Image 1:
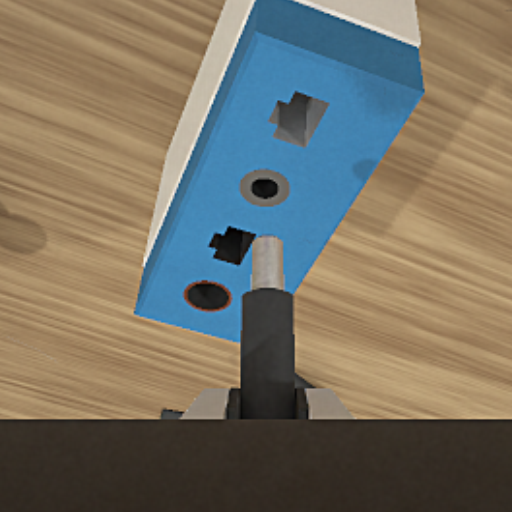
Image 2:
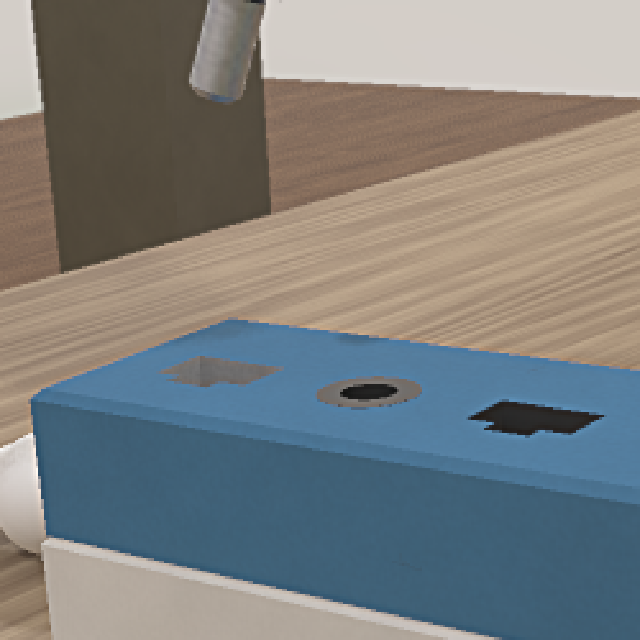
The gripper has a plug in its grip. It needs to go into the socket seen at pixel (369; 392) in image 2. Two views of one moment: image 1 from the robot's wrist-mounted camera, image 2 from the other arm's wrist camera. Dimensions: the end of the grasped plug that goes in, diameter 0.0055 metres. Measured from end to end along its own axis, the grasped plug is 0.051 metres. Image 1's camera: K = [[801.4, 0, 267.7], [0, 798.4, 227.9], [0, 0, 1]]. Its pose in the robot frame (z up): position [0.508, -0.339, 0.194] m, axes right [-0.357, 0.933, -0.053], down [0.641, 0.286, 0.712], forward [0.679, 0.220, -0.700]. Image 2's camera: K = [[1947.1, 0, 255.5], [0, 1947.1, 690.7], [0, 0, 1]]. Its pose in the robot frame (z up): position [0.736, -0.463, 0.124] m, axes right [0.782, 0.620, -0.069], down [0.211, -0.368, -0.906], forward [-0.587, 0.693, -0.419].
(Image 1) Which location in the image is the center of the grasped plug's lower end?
[267, 239]
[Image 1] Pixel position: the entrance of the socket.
[264, 188]
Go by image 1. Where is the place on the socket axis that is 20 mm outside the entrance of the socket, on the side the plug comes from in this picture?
[259, 256]
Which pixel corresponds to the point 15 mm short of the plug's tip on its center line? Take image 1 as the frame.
[267, 320]
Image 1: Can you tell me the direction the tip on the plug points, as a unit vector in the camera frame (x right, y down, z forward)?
[0.00, -0.90, 0.43]
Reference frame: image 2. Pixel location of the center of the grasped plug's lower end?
[213, 97]
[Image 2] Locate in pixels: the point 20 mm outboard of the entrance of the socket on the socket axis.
[359, 197]
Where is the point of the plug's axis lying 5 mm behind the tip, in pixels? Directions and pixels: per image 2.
[226, 47]
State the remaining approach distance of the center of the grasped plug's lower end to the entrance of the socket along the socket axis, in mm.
29.8 mm
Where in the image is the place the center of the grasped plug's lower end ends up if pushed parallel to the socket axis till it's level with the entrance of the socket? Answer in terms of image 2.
[235, 383]
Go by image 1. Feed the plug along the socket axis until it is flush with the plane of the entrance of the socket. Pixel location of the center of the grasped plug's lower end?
[275, 132]
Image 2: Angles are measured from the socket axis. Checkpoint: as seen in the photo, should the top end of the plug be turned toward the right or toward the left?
left
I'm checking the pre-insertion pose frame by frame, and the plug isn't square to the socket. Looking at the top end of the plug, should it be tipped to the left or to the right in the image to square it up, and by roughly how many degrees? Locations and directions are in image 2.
To the left, about 19°
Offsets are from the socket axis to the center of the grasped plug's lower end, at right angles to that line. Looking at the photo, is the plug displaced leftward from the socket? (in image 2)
Yes
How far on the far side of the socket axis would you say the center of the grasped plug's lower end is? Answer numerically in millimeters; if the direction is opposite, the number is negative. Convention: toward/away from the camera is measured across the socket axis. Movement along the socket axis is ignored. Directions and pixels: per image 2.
+6.7
